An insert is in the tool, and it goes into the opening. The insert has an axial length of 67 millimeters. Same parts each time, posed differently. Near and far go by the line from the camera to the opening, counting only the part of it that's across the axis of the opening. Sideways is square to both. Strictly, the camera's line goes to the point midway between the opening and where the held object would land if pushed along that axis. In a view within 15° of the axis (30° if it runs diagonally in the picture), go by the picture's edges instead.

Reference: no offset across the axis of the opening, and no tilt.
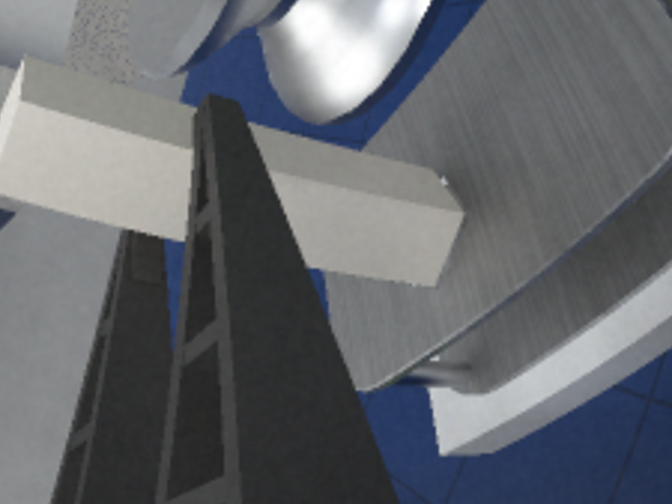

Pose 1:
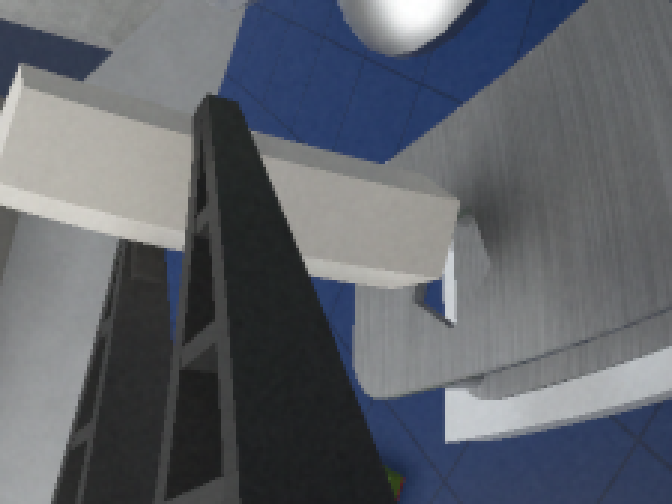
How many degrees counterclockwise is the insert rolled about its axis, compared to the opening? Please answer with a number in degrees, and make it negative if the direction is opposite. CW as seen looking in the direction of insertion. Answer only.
28.2
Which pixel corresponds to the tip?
(419, 233)
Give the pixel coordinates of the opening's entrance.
(449, 266)
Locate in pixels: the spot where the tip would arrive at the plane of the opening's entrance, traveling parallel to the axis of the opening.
(449, 238)

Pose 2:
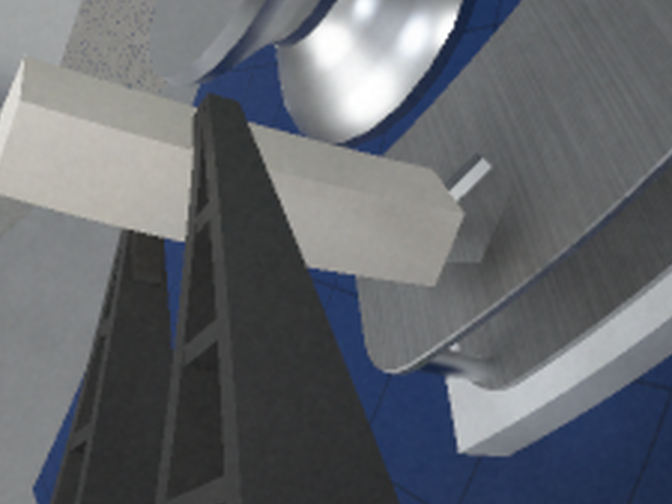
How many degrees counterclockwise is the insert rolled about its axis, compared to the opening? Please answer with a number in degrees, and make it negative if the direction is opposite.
-3.0
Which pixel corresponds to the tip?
(421, 232)
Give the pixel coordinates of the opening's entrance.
(464, 212)
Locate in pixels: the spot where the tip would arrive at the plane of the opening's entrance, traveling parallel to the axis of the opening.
(453, 242)

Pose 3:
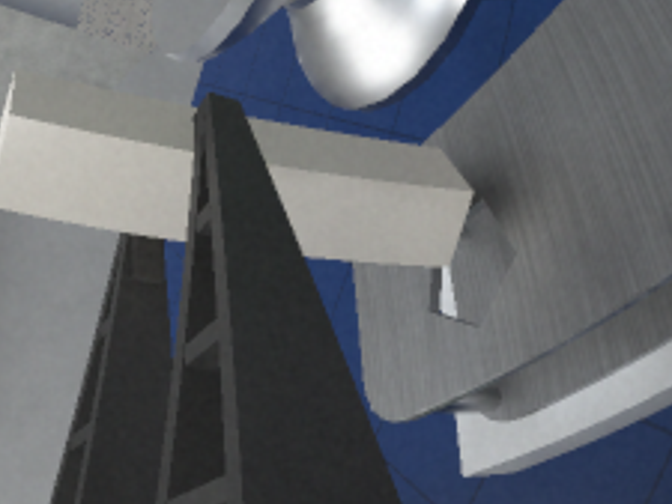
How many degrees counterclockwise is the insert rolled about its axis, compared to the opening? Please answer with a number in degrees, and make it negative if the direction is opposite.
4.6
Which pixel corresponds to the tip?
(433, 212)
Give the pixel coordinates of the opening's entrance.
(467, 265)
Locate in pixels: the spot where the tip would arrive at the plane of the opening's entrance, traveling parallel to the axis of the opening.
(452, 216)

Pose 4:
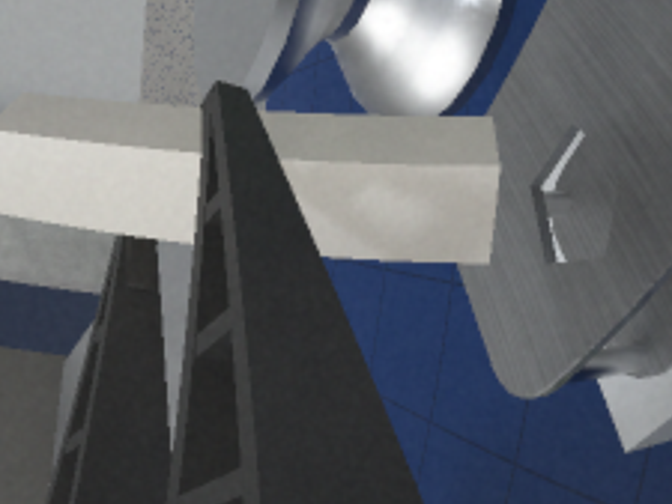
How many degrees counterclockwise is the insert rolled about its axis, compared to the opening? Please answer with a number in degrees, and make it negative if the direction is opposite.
-5.8
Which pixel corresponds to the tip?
(488, 196)
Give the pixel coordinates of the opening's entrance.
(573, 198)
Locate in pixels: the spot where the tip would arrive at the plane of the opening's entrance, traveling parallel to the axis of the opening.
(574, 197)

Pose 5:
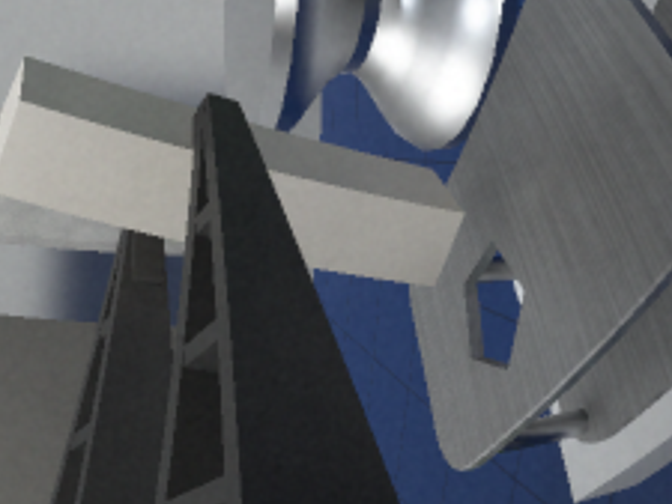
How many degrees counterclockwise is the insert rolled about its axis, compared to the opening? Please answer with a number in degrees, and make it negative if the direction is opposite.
-2.0
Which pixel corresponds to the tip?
(421, 232)
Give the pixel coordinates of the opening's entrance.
(490, 308)
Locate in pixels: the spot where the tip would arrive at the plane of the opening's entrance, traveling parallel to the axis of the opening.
(463, 229)

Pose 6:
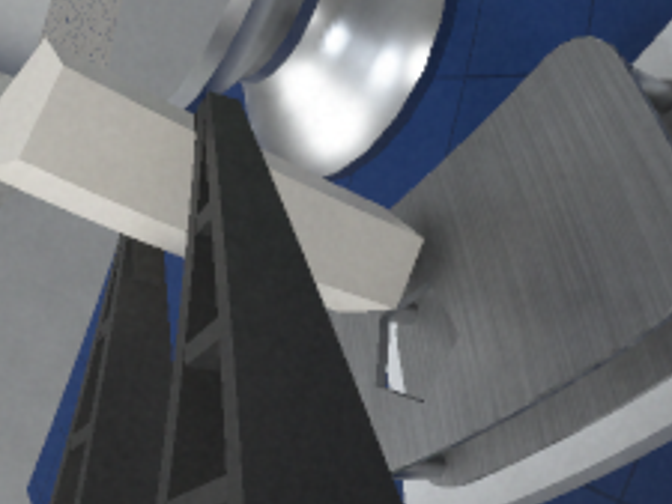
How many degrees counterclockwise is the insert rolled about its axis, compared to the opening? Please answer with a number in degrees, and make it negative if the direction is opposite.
13.1
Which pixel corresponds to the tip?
(375, 263)
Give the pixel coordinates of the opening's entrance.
(412, 344)
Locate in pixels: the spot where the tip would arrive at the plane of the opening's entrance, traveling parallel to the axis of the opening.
(395, 267)

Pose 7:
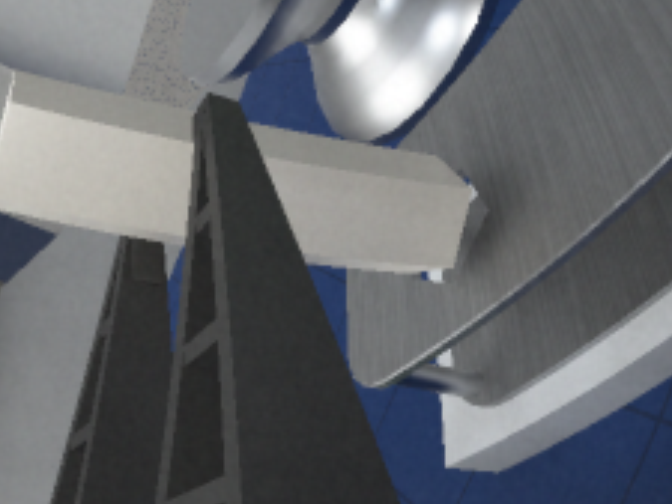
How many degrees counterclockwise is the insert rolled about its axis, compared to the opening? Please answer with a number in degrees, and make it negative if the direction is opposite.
7.9
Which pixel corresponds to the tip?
(433, 218)
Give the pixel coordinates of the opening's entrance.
(445, 229)
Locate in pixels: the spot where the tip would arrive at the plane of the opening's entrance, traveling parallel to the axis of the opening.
(454, 225)
